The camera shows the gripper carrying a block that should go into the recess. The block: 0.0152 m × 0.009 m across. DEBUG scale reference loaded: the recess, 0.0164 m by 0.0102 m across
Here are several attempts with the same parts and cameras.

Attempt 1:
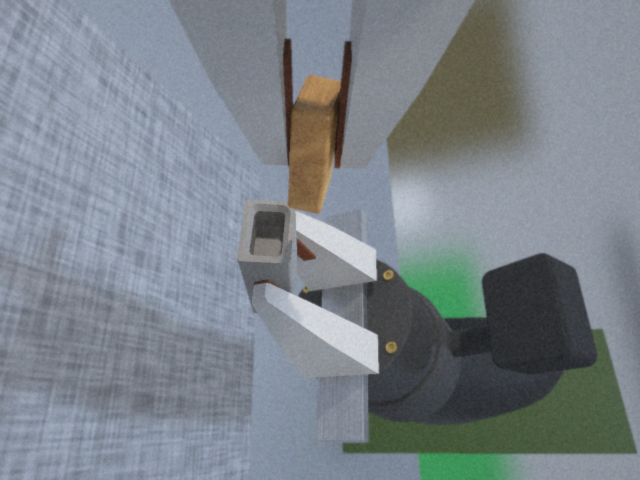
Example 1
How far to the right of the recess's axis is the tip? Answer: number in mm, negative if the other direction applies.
13.1
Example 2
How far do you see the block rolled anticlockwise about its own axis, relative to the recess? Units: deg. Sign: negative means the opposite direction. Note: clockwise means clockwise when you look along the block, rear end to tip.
-11
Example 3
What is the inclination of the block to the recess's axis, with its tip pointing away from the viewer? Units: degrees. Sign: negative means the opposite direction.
-9

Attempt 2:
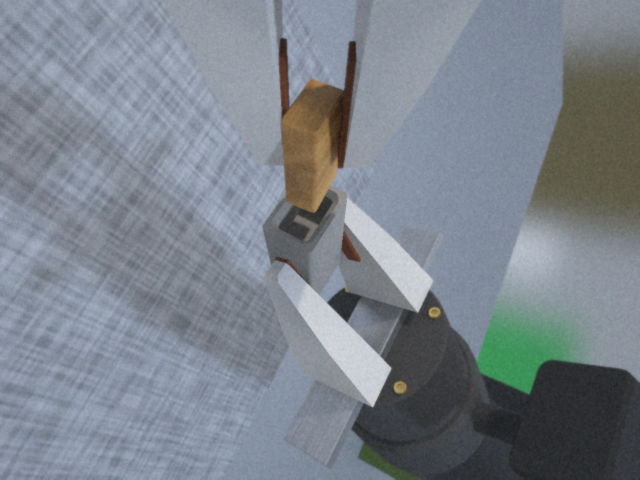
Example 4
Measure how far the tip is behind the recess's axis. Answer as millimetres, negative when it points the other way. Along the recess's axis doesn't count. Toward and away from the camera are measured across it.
2.9
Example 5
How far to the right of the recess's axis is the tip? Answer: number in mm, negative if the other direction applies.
1.9
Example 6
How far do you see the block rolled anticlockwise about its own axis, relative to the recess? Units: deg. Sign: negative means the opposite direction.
4
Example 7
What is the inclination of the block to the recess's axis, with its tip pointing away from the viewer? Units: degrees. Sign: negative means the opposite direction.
-2
